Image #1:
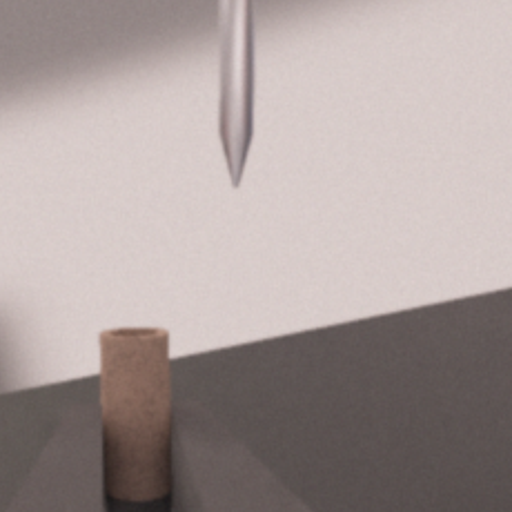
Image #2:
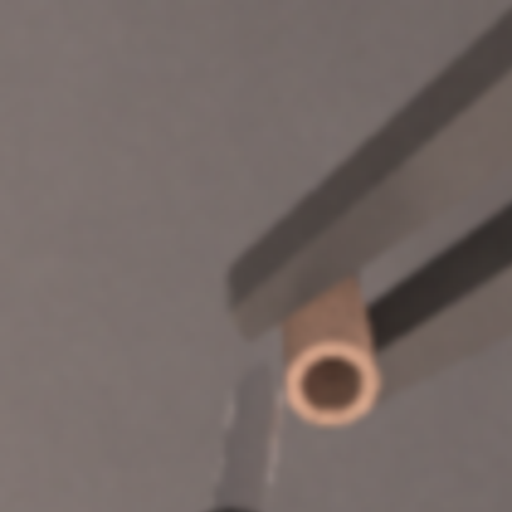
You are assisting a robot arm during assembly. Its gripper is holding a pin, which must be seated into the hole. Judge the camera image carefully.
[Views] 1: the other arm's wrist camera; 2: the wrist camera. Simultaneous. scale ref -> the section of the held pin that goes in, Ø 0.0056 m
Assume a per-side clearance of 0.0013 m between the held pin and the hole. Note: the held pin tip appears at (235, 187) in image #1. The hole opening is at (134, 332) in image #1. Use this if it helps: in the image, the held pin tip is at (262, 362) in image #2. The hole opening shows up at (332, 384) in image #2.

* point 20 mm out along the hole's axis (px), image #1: (130, 211)
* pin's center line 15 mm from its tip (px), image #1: (236, 91)
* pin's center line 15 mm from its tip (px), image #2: (252, 426)
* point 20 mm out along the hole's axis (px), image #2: (342, 457)
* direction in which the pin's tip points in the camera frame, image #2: [0.14, -0.56, 0.82]
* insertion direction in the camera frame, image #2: [0.05, -0.53, 0.85]
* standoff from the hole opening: 23.1 mm
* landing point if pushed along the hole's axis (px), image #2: (257, 284)
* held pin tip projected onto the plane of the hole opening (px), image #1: (236, 329)
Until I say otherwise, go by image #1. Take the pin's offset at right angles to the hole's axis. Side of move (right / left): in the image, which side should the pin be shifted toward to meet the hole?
Left
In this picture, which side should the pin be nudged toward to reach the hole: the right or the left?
It should be nudged toward the left.
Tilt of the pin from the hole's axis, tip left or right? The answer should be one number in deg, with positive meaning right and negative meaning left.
-1.0
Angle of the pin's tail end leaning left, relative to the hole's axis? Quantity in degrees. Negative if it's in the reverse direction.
-1.0
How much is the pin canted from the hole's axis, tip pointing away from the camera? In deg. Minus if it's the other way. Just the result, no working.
-6.0
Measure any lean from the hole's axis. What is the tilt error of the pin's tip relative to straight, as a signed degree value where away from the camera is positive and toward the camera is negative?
-6.0°
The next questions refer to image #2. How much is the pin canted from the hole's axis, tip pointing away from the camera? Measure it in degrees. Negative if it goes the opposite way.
-1.5
